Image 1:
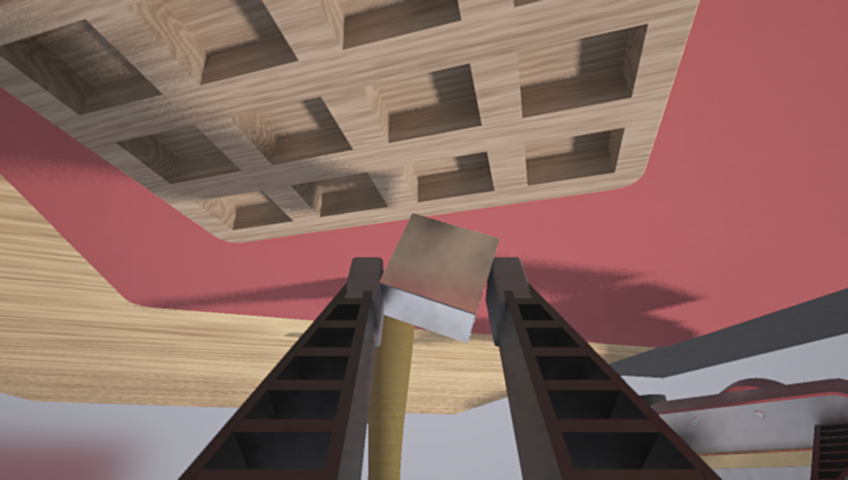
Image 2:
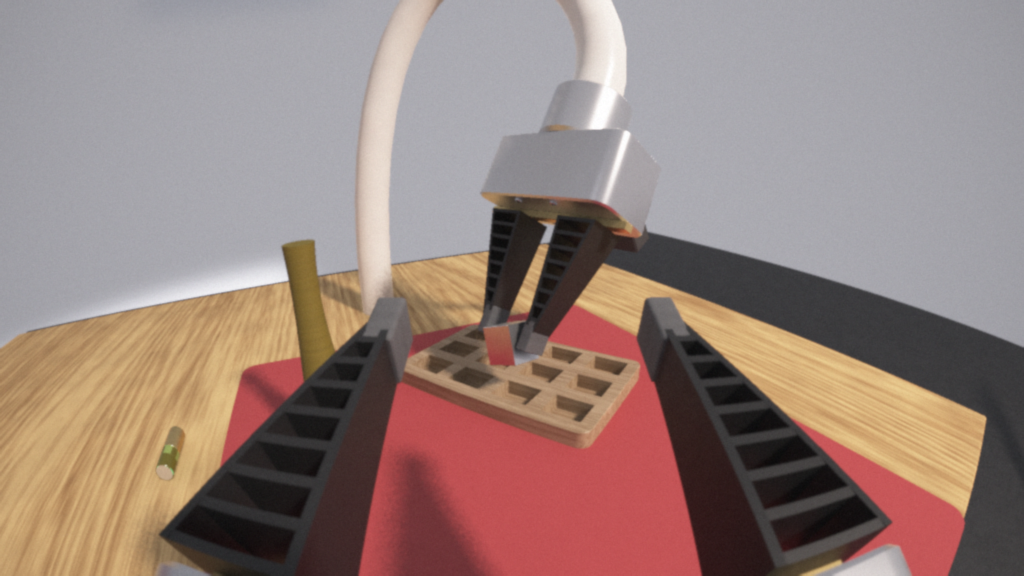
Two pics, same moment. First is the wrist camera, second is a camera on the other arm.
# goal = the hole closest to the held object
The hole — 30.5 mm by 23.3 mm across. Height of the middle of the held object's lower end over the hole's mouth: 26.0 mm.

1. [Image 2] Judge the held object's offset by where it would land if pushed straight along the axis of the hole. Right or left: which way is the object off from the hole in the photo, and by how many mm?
Left, 0.9 mm
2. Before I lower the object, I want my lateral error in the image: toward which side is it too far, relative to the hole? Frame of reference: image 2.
The left.
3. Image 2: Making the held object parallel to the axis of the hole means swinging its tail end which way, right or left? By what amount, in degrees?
8 degrees right
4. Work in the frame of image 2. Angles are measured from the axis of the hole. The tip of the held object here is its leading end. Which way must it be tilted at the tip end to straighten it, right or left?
left
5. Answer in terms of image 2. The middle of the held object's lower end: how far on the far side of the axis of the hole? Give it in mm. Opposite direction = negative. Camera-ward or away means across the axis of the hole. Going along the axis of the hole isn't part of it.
-1.4
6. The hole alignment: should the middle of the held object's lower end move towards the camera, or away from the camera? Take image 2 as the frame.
Away
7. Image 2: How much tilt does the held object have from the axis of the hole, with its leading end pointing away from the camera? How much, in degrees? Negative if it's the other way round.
-19
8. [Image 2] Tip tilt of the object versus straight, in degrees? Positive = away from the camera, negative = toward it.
-19°
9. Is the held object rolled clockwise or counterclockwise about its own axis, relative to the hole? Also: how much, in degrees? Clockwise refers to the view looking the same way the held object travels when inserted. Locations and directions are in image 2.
15 degrees clockwise
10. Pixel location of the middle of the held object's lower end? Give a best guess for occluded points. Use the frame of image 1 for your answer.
(452, 244)
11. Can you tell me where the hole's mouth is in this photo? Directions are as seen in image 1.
(449, 179)
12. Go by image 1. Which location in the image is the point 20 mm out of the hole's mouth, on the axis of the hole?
(451, 226)
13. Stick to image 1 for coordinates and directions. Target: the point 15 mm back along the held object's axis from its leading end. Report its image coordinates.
(438, 280)
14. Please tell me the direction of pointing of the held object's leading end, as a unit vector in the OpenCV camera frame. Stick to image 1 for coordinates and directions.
[0.34, -0.78, 0.53]
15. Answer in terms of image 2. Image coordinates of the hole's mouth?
(516, 391)
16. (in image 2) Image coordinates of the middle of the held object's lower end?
(514, 362)
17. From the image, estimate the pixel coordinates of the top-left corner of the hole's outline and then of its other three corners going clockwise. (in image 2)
(490, 393), (508, 379), (542, 390), (525, 405)
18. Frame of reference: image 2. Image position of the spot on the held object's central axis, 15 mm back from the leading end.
(510, 341)
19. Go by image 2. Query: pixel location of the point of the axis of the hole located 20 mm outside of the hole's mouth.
(515, 368)
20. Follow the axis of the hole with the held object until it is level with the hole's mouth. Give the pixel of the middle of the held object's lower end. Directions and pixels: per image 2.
(515, 393)
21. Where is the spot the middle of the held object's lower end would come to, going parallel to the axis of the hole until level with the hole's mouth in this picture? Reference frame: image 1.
(450, 181)
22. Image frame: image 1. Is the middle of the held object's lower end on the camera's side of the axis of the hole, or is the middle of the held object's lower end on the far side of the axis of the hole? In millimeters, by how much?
1.7 mm to the far side
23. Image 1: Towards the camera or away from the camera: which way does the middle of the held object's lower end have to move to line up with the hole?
Towards
